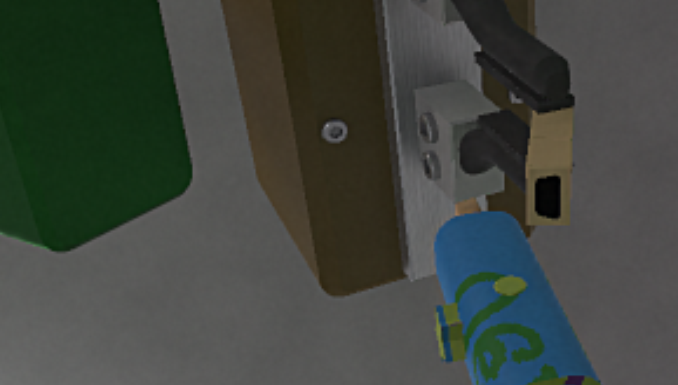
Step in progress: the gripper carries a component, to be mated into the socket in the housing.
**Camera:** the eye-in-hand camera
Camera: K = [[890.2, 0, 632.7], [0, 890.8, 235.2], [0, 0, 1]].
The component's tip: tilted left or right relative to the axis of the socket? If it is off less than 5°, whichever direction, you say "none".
left

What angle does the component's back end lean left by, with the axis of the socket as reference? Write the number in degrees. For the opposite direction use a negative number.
-17

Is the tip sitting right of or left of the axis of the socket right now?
left

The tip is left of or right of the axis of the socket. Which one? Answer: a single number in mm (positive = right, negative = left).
-9.6

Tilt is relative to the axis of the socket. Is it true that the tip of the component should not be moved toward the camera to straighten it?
No

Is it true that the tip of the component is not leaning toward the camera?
Yes

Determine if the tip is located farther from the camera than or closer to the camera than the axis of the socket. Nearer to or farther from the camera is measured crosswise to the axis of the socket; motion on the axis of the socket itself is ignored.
closer

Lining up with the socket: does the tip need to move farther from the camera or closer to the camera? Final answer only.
farther
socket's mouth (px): [548, 197]
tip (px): [466, 221]
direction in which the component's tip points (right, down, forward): [-0.35, -0.48, 0.80]
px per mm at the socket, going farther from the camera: 6.2
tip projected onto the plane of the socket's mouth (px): [483, 143]
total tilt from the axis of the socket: 18°
